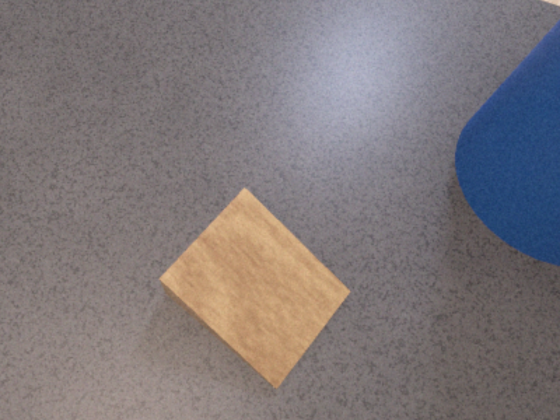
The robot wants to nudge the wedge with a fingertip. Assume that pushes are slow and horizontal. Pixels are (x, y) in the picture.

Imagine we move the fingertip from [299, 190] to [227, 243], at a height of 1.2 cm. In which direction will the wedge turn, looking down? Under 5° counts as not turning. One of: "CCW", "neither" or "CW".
CCW
